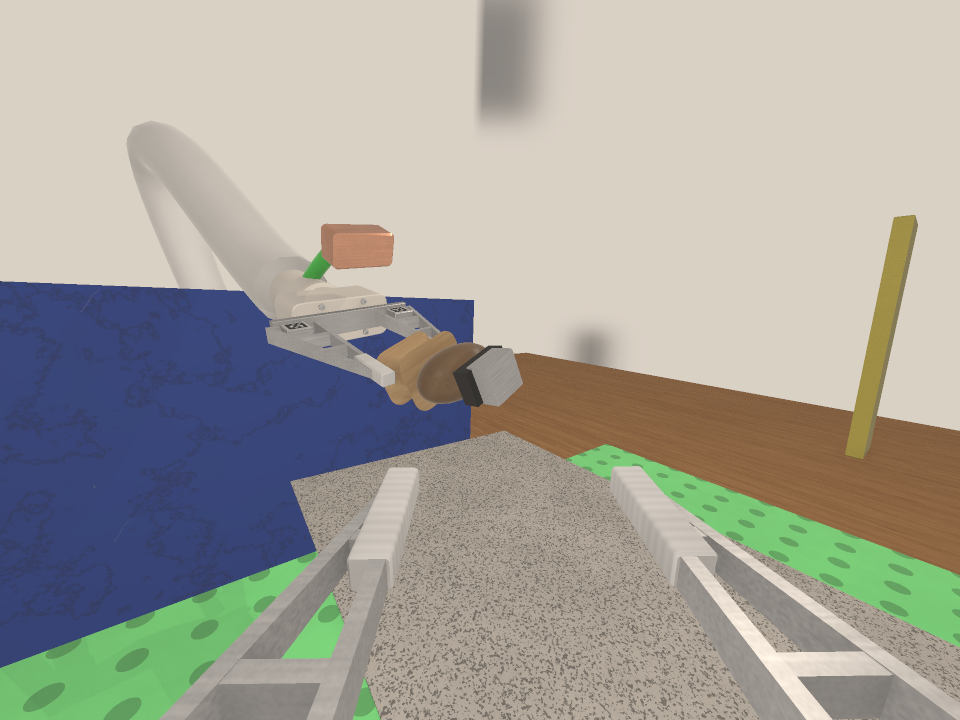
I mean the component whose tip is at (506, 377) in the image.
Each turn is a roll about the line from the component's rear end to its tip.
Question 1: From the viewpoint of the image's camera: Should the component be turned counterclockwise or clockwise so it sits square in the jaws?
Clockwise
